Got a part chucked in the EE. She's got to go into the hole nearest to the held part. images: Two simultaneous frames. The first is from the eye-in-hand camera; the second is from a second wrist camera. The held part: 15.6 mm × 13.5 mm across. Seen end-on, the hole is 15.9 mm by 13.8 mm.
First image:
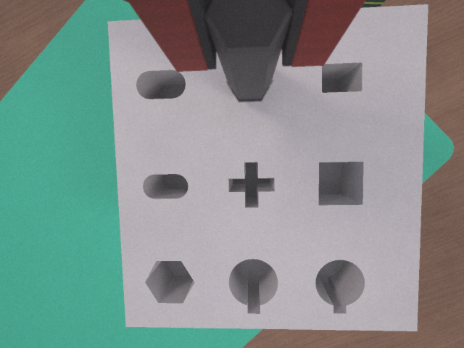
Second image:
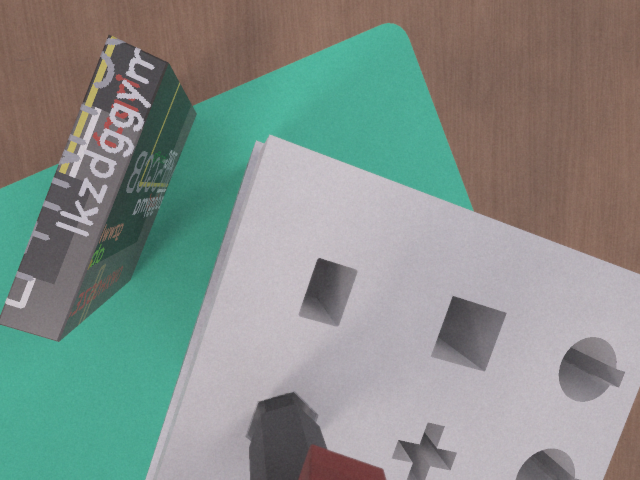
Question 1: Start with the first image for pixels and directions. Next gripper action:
It's lined up and straight, so slide it straight in.
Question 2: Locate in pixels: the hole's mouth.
(249, 81)
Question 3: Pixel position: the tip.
(249, 78)
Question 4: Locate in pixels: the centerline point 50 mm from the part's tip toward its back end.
(248, 11)
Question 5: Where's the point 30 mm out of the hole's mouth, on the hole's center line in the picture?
(249, 54)
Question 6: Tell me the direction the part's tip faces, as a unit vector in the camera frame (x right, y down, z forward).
[0.06, -0.09, 0.99]
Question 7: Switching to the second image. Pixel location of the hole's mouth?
(282, 425)
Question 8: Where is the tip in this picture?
(284, 435)
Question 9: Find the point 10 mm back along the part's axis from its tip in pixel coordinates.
(290, 466)
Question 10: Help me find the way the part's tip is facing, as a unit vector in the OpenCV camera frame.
[-0.20, -0.12, 0.97]
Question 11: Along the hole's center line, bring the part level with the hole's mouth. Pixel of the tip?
(282, 425)
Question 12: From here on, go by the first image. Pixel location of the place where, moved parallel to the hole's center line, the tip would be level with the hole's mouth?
(249, 81)
